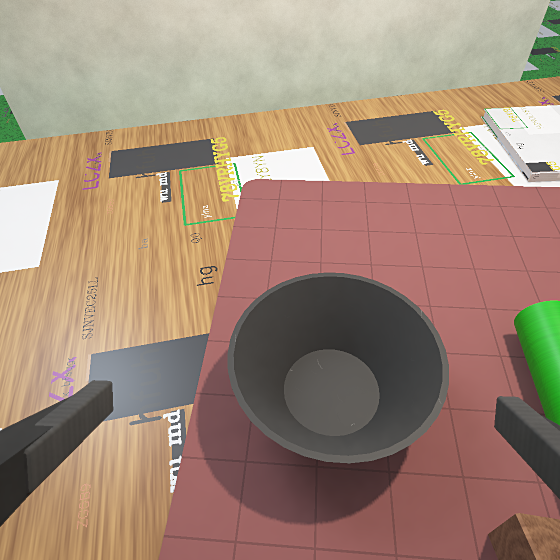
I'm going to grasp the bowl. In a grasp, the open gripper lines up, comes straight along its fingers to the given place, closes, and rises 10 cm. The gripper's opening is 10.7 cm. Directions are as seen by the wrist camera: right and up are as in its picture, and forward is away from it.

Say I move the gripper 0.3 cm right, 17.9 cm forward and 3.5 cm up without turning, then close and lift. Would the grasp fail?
Yes

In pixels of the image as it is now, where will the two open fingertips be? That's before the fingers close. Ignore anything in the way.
[215, 277] and [371, 281]
